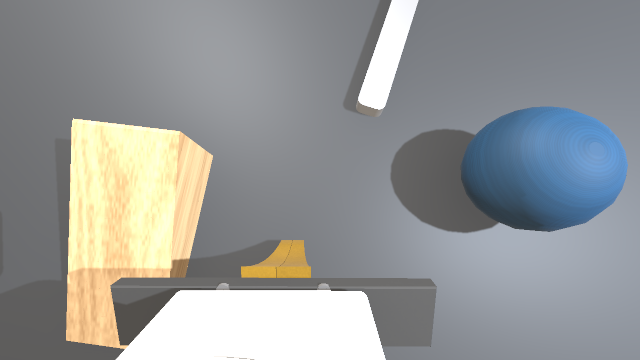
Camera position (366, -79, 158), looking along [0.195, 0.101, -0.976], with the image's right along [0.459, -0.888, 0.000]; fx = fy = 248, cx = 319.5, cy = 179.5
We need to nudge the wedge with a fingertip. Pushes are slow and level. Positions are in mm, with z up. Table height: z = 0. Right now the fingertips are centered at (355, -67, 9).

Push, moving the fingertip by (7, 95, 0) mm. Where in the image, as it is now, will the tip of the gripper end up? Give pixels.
(165, 161)

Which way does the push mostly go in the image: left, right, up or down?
left

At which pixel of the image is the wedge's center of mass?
(139, 210)

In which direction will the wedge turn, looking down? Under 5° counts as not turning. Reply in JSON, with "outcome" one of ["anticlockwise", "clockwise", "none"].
{"outcome": "anticlockwise"}
